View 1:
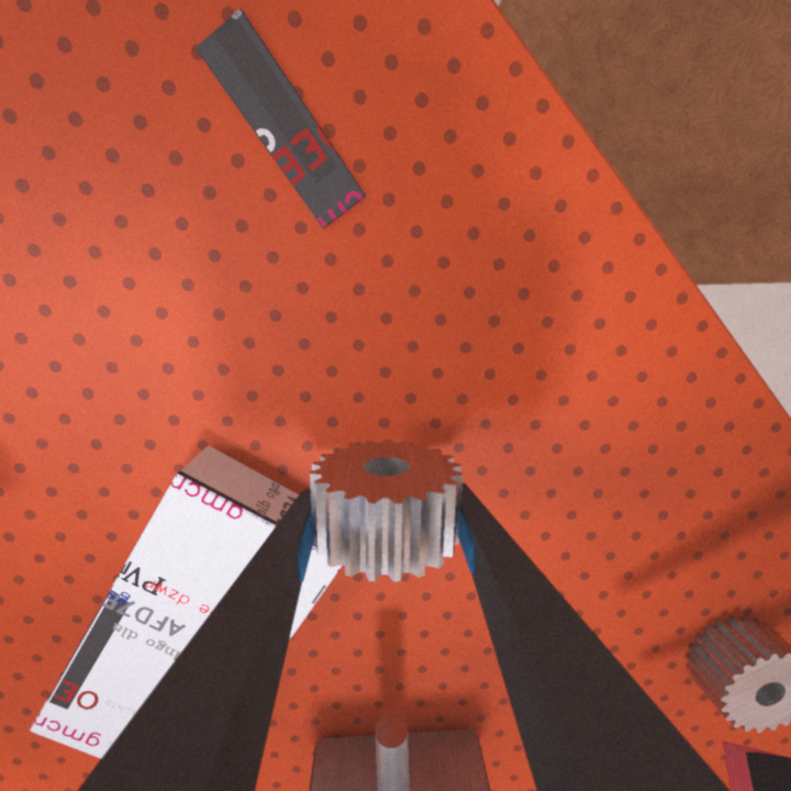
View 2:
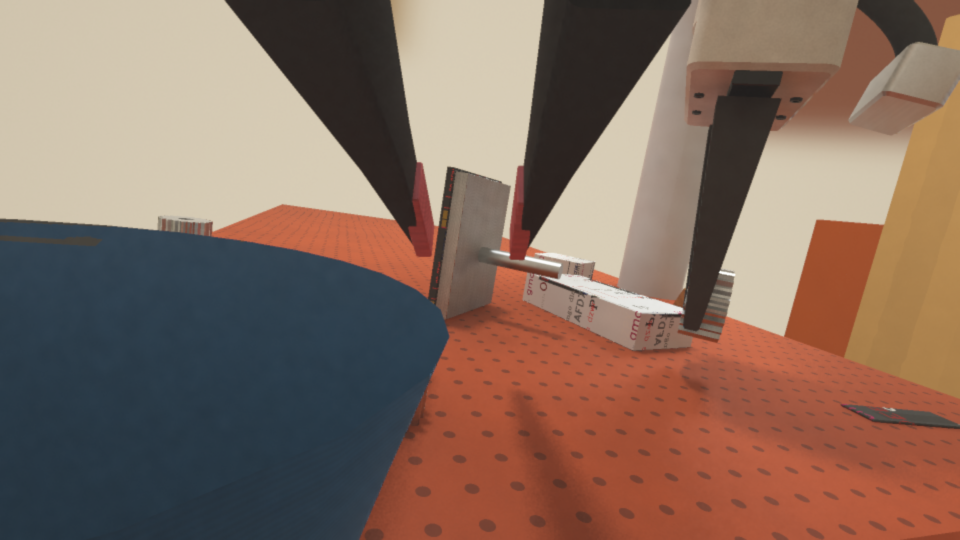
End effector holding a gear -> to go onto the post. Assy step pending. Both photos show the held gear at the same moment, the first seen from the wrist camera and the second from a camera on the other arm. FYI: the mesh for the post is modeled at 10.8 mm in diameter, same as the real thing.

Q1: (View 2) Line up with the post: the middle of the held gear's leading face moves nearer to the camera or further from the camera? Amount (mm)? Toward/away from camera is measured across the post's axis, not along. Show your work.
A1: View 2: leading end at (685, 298), post at (560, 271)
View 1: leading end at (386, 532), post at (391, 730)
Let g be the gap along the axis, d the offset away from view 2's camera, and s the offset downward in view 2
s ≈ 0.1 mm
In view 2 it looks 71.2 mm out along the axis: 0.98 g + 0.22 d = 71.2
In view 1 it looks 0.5 mm across the axis (right is positive): -0.99 d + 0.13 s = 0.5
Solving: g = 72.8 mm, d = -0.5 mm
Final answer: 0.5 mm further
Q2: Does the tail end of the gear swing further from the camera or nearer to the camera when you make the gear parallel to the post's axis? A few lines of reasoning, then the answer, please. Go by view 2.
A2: If it were straight, the gear would be seen about 92° from end-on
It's seen about 90° from end-on
Its tail end leans 92 - 90 = 2° nearer to the camera, so its leading end points further from the camera
Final answer: Further
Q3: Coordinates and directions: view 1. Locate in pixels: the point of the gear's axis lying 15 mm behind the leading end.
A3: (386, 483)
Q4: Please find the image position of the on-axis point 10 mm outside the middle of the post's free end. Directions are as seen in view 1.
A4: (390, 706)
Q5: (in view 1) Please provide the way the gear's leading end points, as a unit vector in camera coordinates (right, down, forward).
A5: [-0.01, 0.97, 0.24]
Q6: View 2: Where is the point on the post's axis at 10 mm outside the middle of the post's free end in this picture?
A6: (576, 274)
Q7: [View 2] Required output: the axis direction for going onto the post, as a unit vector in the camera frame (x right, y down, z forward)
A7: [-0.90, -0.21, 0.39]
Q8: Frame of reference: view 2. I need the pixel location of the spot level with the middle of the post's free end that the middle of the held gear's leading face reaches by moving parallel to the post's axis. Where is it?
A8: (560, 271)
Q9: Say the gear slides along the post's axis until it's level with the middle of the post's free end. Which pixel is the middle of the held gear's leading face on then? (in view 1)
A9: (392, 730)
